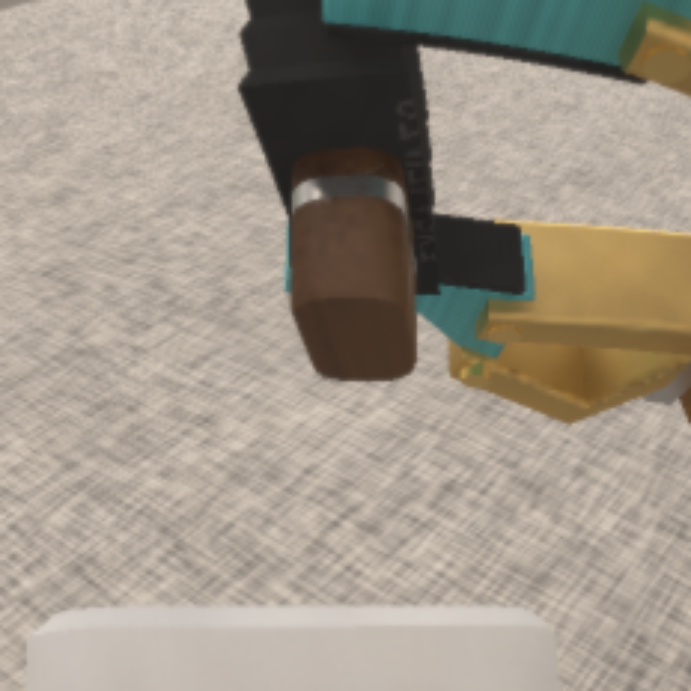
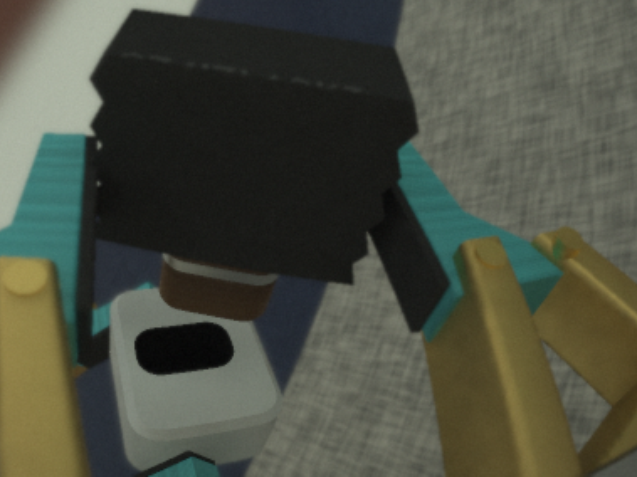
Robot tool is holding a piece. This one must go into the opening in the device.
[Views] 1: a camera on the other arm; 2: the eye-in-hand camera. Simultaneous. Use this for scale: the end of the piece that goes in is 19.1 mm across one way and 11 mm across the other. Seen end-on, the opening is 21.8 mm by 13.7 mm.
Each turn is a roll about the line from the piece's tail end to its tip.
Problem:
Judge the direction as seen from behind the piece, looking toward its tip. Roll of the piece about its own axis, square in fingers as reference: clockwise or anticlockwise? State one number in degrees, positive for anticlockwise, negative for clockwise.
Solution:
-16
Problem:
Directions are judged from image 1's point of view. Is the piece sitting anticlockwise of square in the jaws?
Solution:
yes
